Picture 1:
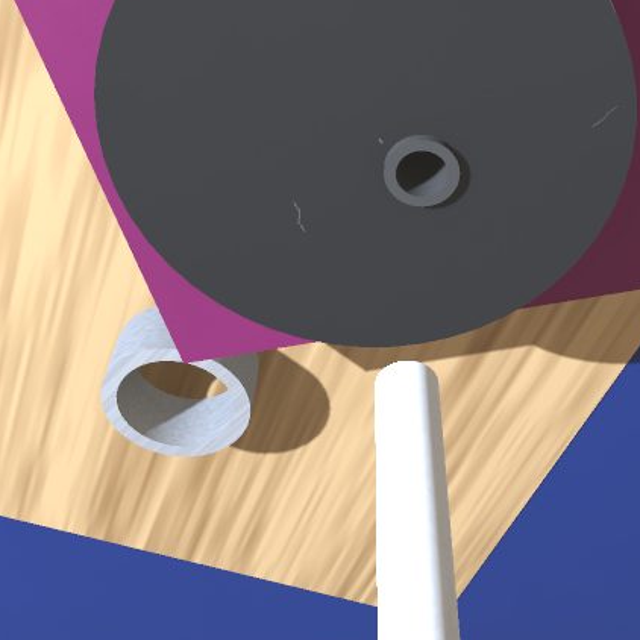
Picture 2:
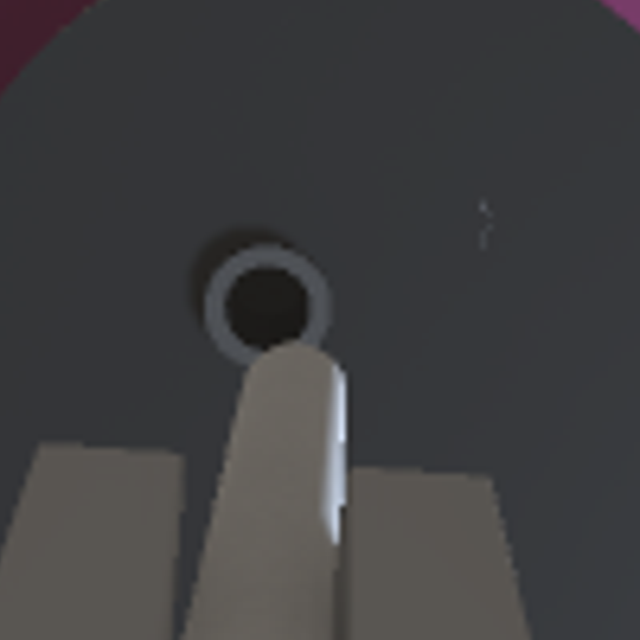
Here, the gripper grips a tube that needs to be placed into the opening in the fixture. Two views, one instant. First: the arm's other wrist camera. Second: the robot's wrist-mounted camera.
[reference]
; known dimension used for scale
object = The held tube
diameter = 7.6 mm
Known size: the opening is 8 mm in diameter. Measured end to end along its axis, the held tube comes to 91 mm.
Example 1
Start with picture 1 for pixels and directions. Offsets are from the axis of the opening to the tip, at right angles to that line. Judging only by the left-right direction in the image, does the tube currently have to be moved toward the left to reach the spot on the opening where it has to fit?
No
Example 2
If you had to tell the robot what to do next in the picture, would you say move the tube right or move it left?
I'd say move it right.
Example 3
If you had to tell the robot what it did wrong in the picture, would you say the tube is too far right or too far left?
I'd say it's too far left.
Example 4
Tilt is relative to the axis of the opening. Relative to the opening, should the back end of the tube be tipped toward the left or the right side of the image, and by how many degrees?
Toward the left side, 2 degrees
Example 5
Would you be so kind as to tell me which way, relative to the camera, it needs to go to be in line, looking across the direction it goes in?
Toward the camera
